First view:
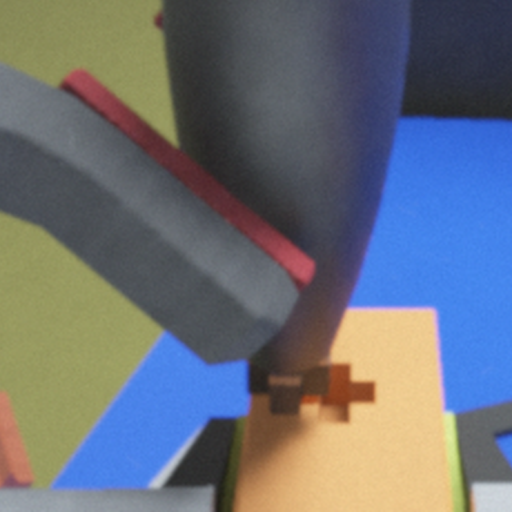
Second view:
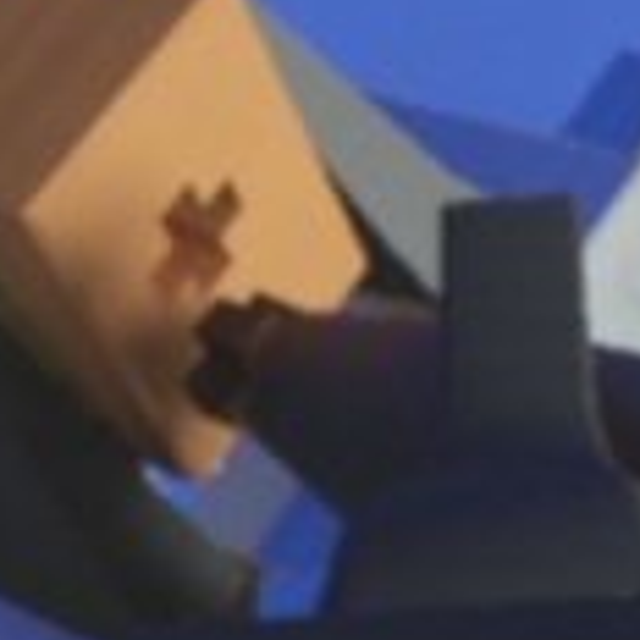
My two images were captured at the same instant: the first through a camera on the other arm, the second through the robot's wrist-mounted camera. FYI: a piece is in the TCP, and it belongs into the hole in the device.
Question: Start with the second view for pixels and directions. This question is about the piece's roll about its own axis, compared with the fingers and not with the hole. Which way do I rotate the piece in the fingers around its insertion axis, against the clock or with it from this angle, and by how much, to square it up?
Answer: With the clock, 15°

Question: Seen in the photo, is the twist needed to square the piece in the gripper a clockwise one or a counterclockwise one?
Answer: It's a clockwise twist.

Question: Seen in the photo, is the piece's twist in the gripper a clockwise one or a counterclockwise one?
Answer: It's a counterclockwise twist.

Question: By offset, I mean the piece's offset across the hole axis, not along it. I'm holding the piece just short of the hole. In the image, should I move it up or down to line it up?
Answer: up
